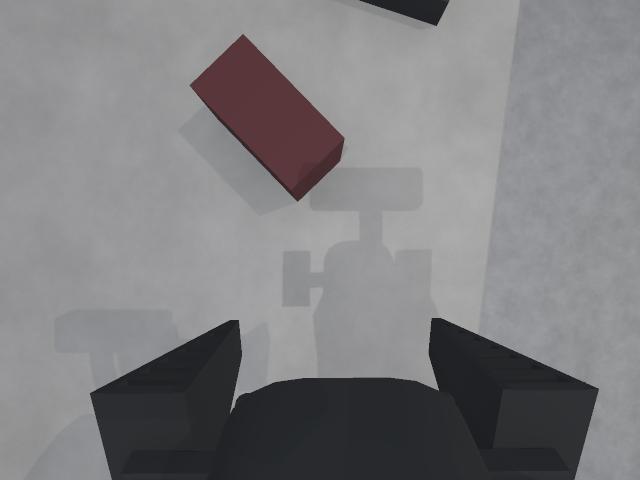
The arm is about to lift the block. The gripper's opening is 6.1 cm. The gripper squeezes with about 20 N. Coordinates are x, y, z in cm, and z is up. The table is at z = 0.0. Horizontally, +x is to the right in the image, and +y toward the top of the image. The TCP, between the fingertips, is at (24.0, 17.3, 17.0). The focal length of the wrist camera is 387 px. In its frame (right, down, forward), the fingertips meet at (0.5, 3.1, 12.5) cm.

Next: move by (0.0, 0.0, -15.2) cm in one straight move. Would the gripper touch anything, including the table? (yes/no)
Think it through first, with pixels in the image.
Path of the gripper's tip: (335, 337) to (328, 287)
Height above the table: 17.0 cm to 1.9 cm
Nothing is in the way.
Answer: no

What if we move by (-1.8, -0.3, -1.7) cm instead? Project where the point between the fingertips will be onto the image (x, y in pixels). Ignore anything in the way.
(283, 334)

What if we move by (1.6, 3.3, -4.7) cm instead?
(368, 238)

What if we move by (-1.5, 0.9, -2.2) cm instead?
(294, 299)

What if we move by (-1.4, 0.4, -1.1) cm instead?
(293, 318)
